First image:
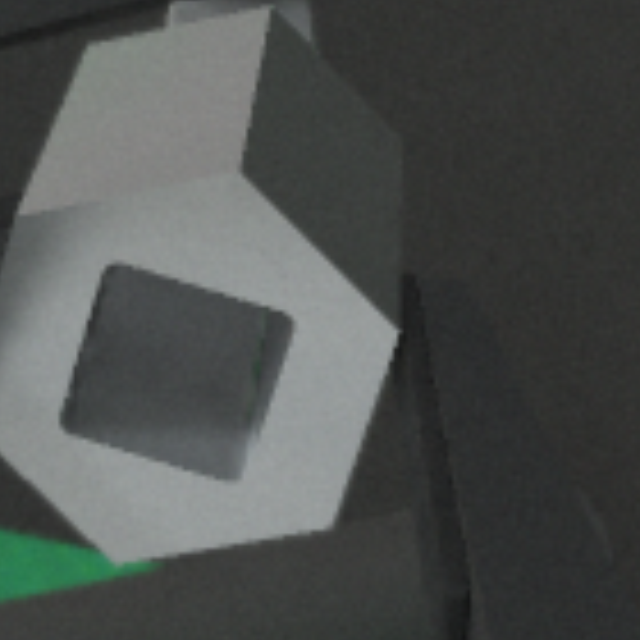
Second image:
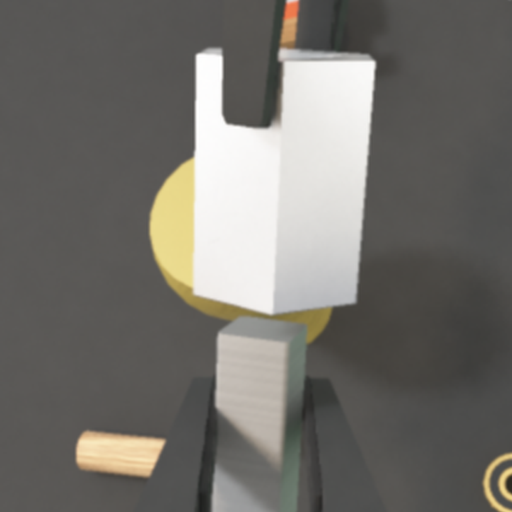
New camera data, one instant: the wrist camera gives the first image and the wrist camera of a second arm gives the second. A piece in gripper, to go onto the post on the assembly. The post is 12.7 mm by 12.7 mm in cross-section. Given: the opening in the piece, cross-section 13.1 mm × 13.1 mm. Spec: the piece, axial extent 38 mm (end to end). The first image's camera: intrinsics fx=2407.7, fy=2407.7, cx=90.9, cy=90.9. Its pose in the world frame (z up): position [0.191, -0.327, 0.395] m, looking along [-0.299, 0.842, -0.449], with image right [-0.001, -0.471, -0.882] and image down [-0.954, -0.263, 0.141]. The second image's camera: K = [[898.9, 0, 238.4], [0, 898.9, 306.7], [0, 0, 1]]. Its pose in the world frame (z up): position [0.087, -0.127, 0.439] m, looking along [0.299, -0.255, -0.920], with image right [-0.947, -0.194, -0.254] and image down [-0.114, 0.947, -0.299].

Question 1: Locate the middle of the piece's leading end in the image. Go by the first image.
(218, 174)
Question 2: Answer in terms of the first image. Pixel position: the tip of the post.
(240, 116)
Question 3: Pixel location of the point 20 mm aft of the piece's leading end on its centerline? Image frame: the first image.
(197, 271)
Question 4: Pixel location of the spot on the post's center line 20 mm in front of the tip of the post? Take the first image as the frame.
(244, 198)
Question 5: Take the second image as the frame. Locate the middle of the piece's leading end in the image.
(275, 285)
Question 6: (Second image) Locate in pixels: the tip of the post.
(263, 328)
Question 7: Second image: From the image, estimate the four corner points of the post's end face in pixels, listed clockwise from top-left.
(216, 333), (240, 315), (308, 324), (288, 343)
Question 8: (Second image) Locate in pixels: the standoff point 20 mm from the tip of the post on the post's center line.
(268, 214)
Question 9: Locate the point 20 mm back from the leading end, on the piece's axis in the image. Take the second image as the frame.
(281, 167)
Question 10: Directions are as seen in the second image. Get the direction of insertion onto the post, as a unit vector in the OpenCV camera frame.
[-0.04, 0.97, 0.25]
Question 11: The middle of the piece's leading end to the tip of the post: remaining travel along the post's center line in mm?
8 mm
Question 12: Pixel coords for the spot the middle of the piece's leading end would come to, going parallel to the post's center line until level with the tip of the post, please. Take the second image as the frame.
(273, 333)
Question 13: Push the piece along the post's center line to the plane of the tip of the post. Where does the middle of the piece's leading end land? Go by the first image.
(218, 142)
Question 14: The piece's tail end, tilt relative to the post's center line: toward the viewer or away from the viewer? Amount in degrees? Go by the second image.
5 deg toward
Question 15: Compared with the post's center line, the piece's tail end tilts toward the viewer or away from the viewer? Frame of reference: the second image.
Toward
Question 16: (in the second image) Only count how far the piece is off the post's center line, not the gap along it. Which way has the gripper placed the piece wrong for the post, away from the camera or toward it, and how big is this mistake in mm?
Toward the camera, 2 mm.
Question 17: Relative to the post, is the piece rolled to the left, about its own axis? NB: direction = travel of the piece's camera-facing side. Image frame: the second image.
Yes
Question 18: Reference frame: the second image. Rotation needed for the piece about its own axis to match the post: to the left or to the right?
Right
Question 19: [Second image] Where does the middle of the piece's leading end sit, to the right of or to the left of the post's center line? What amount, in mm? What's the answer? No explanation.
2 mm right
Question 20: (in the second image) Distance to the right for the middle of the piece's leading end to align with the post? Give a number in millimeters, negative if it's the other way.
-2
